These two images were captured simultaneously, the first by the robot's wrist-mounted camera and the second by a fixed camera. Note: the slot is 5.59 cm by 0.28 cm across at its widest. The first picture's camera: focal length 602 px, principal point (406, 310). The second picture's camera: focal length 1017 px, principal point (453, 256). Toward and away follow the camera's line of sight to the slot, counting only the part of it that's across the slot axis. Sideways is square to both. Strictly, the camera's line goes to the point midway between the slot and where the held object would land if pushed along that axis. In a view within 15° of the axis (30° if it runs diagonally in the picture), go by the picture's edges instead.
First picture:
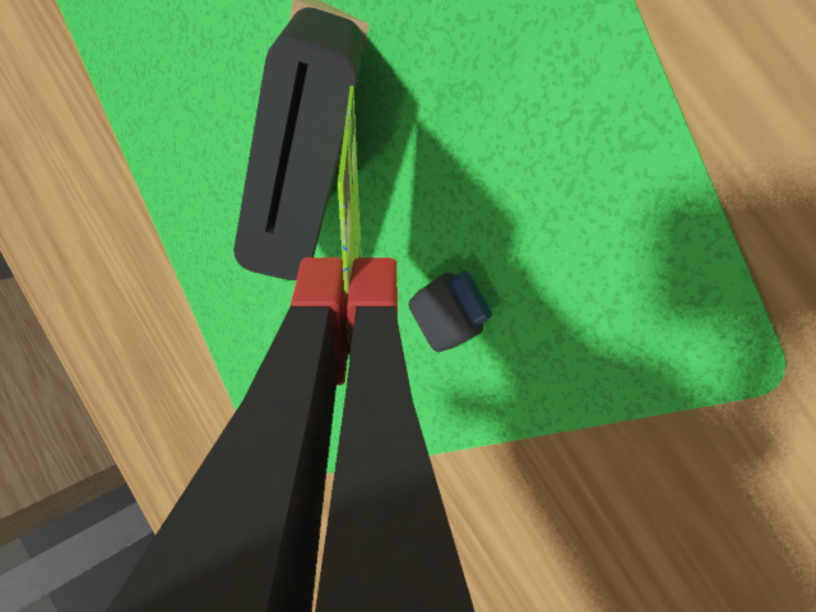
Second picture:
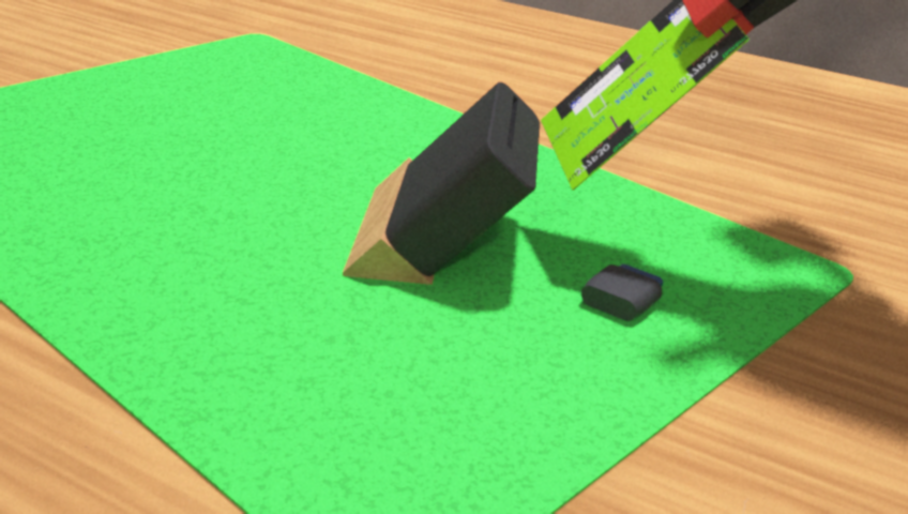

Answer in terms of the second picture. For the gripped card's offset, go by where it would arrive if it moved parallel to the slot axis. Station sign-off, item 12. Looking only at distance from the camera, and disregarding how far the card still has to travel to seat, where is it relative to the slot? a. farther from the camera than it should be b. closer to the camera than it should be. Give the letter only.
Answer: a
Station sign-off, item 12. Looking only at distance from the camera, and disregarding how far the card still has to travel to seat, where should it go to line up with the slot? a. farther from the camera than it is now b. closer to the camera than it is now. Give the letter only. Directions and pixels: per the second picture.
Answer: b
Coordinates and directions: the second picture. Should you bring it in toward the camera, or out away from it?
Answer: In toward the camera
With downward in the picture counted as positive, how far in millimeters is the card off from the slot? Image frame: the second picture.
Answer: +21.7 mm
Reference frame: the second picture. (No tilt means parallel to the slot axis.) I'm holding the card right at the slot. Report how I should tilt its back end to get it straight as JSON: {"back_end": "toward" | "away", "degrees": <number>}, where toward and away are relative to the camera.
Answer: {"back_end": "toward", "degrees": 4}
